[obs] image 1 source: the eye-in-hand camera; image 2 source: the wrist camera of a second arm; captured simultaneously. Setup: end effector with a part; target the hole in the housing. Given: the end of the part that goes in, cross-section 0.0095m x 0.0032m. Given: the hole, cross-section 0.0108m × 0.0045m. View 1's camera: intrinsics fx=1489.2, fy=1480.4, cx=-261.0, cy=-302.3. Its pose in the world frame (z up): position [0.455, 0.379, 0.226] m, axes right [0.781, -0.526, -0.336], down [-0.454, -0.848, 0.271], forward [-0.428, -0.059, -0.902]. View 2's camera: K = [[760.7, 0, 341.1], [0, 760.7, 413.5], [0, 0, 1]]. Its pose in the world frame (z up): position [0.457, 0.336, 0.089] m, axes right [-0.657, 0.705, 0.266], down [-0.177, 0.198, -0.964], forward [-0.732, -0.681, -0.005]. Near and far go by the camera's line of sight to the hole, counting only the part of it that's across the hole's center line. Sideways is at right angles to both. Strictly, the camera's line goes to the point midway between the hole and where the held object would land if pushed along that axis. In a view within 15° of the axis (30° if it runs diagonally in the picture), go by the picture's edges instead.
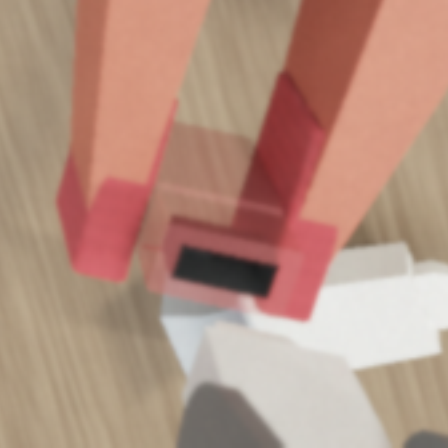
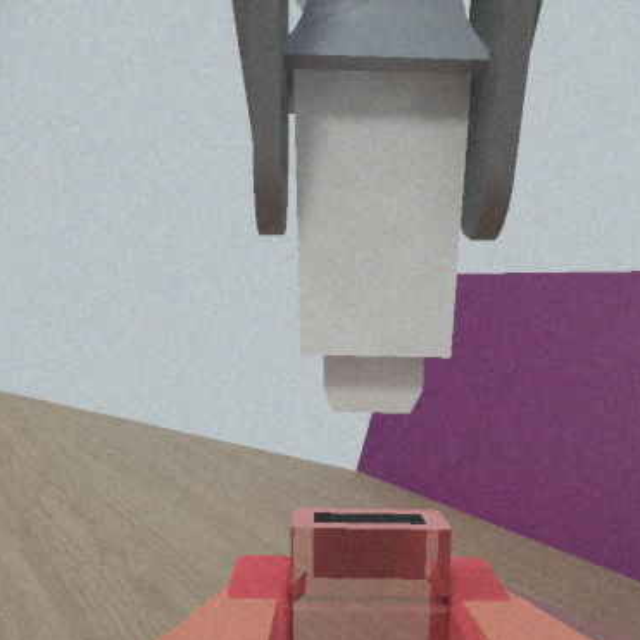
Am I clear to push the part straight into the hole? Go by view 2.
Yes. It's lined up and straight, so guide it straight in.
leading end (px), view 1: (249, 338)
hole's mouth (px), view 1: (225, 272)
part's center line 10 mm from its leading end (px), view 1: (275, 409)
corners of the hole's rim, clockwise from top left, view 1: (181, 243), (280, 265), (268, 300), (170, 278)
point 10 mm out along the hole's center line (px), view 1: (247, 334)
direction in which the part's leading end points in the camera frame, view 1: [0.08, -0.27, 0.96]
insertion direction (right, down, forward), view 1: [0.08, -0.27, 0.96]
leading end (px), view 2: (371, 411)
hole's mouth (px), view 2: (368, 518)
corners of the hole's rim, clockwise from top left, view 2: (314, 512), (420, 514), (426, 524), (313, 522)
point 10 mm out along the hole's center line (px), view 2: (371, 417)
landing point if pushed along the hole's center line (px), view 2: (368, 518)
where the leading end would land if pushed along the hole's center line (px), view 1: (225, 272)
